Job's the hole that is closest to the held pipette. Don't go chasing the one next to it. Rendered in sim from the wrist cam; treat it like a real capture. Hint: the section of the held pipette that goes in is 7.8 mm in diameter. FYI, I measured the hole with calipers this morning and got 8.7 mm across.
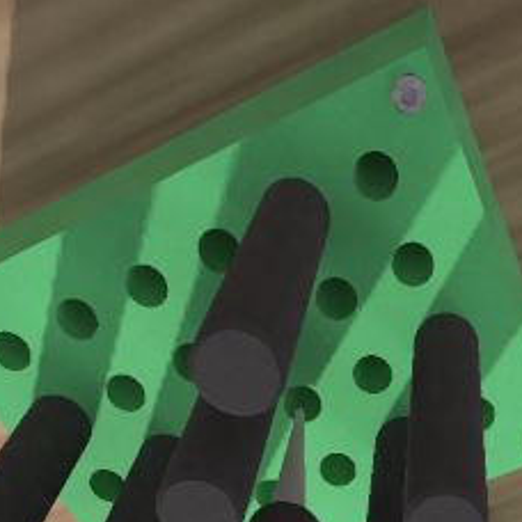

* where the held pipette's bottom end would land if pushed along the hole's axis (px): (302, 404)
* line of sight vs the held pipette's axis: 27°
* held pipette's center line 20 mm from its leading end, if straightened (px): (289, 454)
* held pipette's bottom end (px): (300, 411)
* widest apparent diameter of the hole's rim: 40 px
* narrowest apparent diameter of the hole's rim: 36 px
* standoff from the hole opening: 4 mm
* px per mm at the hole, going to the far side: 4.2
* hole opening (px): (302, 404)
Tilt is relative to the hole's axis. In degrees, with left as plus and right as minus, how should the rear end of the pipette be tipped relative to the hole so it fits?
+3°
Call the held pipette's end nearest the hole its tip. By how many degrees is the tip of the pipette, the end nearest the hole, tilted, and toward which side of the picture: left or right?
3° to the left
